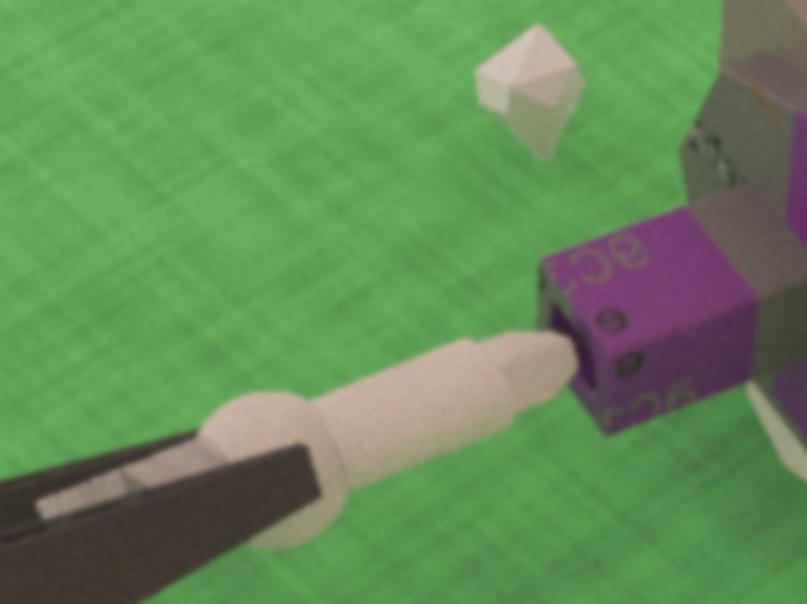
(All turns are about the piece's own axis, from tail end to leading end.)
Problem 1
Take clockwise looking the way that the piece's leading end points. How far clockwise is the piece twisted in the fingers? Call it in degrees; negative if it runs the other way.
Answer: 5

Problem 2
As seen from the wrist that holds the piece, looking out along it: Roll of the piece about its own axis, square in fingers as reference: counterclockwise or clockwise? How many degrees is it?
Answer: clockwise, 5°
